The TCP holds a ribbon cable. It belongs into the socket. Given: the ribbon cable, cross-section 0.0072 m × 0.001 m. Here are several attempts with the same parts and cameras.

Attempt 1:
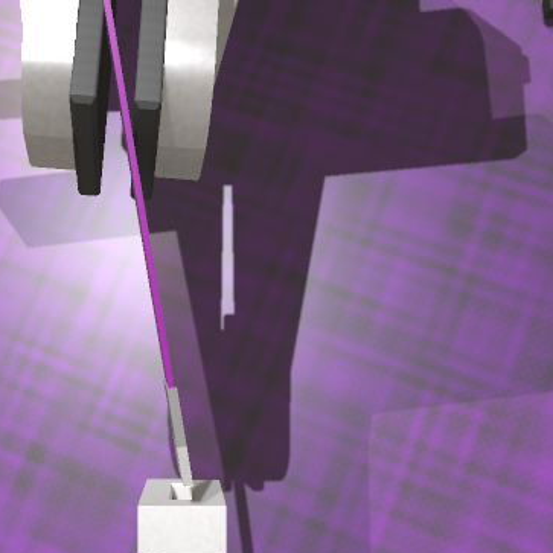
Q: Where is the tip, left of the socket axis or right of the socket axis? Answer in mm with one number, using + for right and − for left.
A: 0.3
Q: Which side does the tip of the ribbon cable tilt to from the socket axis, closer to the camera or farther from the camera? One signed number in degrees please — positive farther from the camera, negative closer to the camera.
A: 7
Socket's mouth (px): (182, 491)

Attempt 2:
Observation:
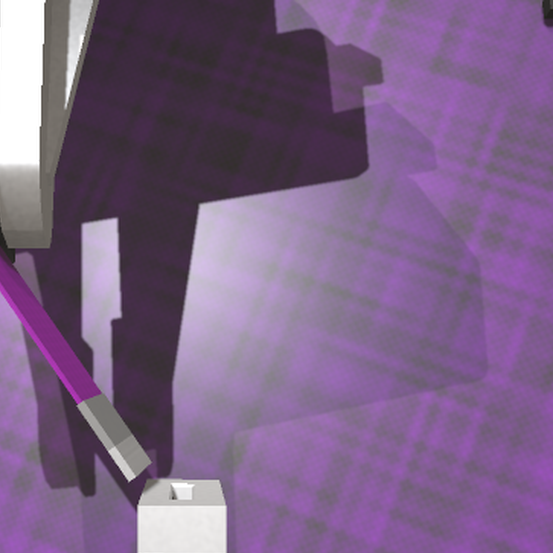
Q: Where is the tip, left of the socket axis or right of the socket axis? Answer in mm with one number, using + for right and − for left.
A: -4.7
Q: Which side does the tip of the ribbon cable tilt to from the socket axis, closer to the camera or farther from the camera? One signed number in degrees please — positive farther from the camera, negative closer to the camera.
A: -5
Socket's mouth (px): (182, 491)
